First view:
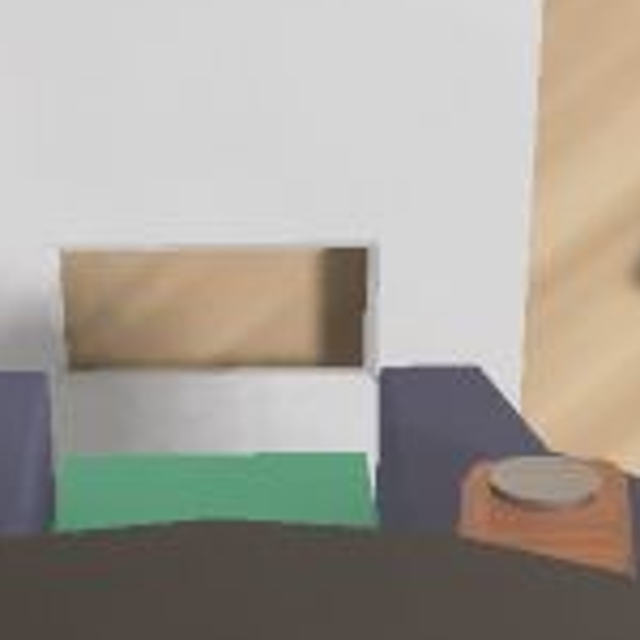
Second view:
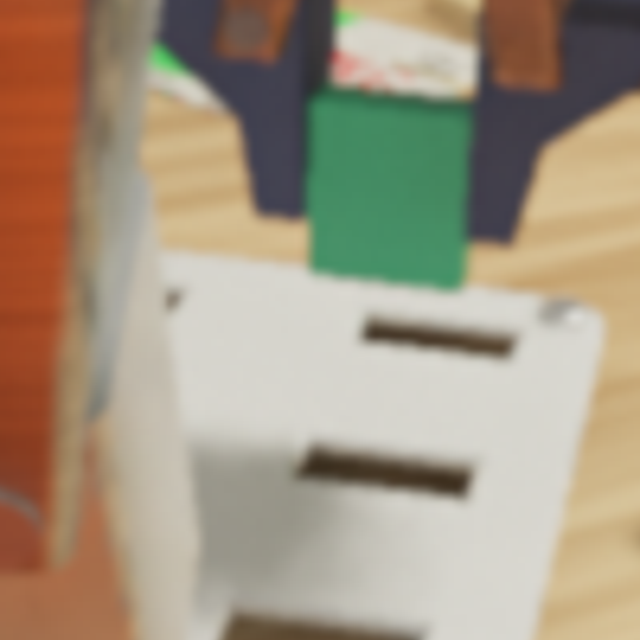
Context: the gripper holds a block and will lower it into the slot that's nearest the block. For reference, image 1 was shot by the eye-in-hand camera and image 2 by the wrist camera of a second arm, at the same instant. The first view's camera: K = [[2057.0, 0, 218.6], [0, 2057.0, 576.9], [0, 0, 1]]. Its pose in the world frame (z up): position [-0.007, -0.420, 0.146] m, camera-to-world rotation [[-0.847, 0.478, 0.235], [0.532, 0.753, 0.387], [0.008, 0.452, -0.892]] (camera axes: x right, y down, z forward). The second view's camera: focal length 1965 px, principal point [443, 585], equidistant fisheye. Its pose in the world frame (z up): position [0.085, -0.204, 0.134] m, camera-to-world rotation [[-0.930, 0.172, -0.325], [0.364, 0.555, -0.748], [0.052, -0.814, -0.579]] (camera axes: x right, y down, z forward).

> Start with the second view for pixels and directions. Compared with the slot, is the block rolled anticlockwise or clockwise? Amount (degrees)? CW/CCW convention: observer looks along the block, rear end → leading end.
0°

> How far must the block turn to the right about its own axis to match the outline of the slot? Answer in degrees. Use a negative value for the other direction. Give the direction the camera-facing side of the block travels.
0

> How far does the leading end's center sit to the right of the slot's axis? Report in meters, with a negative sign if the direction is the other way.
-0.0004

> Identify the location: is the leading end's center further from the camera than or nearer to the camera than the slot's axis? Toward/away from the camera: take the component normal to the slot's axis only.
nearer

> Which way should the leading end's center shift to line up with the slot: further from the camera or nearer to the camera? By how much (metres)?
0.0015 m further

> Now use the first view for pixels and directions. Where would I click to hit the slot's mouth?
[214, 316]

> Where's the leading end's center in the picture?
[215, 490]

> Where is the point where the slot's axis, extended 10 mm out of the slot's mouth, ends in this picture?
[215, 371]

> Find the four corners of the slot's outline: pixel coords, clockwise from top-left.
[58, 255], [369, 251], [366, 375], [64, 380]

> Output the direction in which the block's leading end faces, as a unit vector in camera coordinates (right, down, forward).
[-0.01, -0.45, 0.89]

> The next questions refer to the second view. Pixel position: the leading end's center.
[388, 279]

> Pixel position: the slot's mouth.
[384, 466]

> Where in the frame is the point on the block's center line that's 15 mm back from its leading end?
[394, 149]

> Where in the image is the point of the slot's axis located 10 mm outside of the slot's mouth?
[387, 390]

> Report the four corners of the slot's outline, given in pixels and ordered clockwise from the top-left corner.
[305, 435], [479, 458], [466, 499], [287, 474]

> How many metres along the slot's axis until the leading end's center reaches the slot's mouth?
0.0245 m

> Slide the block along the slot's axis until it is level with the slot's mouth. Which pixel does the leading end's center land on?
[380, 473]

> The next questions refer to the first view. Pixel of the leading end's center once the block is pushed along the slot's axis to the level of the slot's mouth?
[213, 338]
